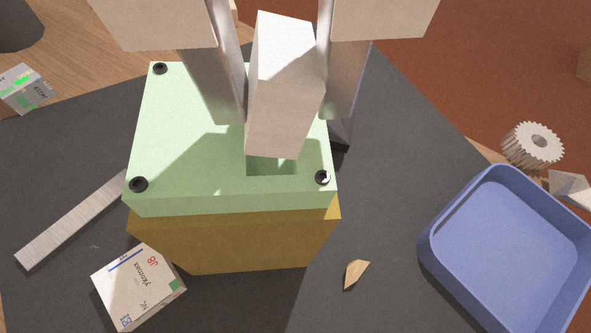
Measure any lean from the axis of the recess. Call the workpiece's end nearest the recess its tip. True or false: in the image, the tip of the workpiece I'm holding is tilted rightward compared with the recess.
False
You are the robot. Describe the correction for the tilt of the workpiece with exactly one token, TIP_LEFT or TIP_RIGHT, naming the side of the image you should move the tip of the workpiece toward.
TIP_RIGHT
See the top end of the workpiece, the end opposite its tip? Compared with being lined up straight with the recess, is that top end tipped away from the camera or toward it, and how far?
Away from the camera, 8 degrees.
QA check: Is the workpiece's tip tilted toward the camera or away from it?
The tip is tilted 8° toward the camera.
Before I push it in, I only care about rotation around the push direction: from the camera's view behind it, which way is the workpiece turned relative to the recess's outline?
Clockwise
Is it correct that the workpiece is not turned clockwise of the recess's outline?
No
